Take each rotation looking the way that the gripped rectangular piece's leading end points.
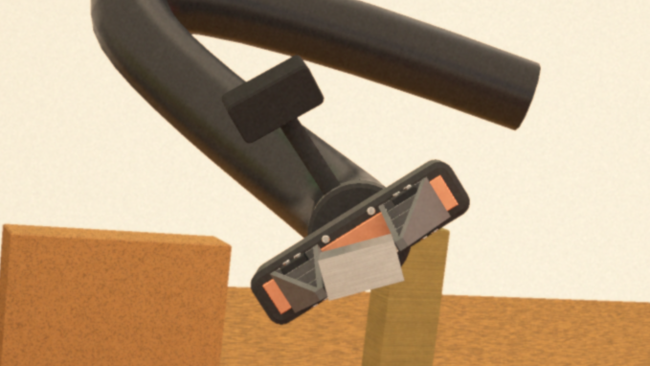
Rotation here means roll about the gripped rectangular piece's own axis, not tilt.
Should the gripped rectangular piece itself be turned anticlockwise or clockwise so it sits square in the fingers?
clockwise
